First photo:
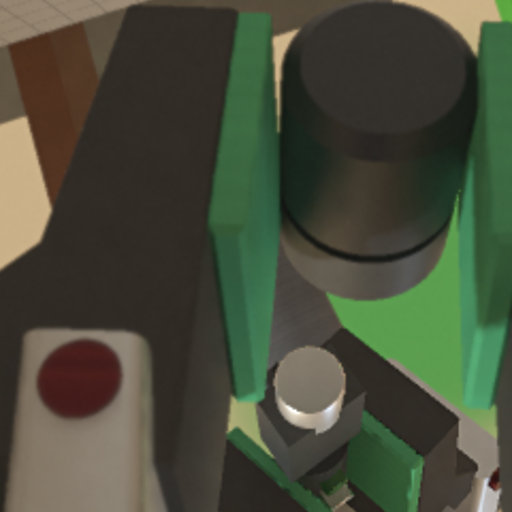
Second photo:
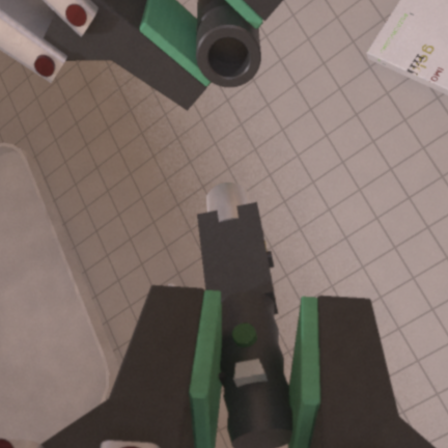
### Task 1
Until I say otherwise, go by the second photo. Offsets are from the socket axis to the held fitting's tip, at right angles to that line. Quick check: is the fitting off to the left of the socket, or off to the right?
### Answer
It's off to the left.
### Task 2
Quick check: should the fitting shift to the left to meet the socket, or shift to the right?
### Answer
It should shift to the right.
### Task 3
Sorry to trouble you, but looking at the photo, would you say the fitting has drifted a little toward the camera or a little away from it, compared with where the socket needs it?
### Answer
away
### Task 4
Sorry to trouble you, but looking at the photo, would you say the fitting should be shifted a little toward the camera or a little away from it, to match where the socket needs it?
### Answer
toward
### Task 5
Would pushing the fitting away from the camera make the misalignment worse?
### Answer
Yes
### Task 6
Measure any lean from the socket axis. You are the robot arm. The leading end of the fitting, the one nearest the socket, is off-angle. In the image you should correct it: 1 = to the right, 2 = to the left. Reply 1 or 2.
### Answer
1
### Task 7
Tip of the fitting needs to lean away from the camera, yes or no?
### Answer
Yes
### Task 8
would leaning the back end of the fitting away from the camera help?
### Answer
no
